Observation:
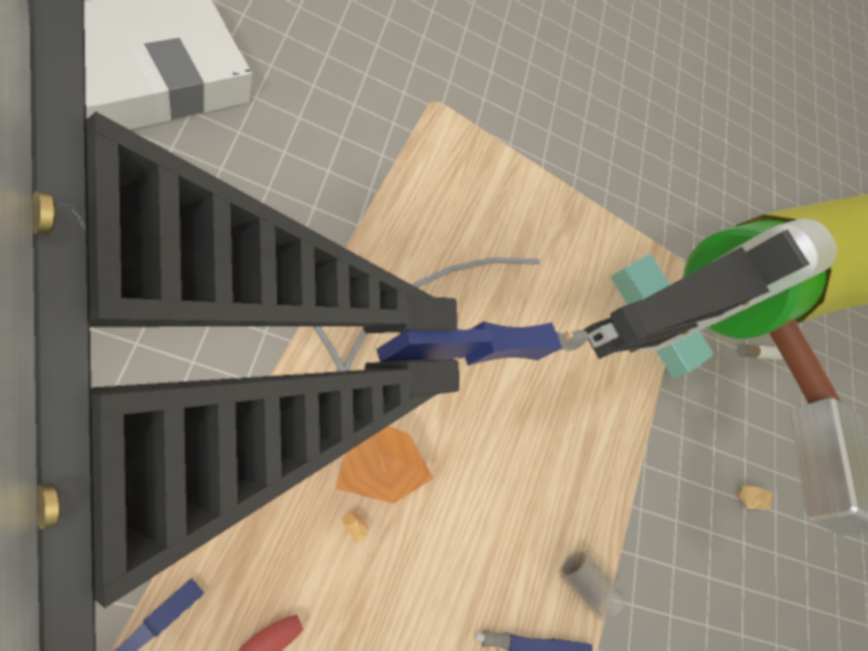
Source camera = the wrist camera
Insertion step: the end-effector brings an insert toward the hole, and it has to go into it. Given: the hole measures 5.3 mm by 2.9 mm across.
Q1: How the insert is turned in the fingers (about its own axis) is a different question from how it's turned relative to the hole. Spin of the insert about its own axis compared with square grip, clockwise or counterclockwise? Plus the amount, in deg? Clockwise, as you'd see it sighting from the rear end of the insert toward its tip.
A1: Hard to tell from this view: probably between 0 deg and 33 deg counterclockwise. A closer look or another angle would help.
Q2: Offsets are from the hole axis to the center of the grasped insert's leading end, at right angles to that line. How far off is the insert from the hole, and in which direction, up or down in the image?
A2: 1.0 mm up
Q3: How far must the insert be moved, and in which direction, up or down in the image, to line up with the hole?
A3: 1.0 mm down
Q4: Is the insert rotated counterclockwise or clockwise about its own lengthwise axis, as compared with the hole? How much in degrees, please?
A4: Can't tell exactly from this view: probably between 13 deg clockwise and 21 deg counterclockwise. I'd look again from closer, or from another side.
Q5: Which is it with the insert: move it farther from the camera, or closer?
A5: Move it farther from the camera, 30.2 mm.
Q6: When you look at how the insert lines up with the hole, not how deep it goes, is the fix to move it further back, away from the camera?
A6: Yes
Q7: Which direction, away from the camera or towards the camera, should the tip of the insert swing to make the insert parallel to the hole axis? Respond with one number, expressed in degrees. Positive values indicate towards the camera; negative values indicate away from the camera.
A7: +12
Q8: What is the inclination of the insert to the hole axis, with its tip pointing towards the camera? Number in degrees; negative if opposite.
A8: -12
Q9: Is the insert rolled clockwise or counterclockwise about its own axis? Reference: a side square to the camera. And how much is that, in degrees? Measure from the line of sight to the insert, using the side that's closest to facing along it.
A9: Hard to tell from this view: somewhere between 7 deg clockwise and 26 deg counterclockwise. I'd look again from closer, or from another side.
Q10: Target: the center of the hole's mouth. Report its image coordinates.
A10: (597, 337)
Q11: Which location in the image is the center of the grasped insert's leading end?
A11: (582, 340)
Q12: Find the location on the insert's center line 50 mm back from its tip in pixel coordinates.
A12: (481, 343)
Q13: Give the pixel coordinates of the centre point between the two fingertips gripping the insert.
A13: (435, 345)
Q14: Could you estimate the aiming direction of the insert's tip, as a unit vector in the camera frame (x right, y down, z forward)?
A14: [0.68, 0.00, 0.73]
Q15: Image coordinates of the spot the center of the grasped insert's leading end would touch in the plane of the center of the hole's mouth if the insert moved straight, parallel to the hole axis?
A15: (661, 310)
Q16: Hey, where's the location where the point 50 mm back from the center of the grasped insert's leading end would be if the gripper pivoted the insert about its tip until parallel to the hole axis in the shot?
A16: (464, 385)
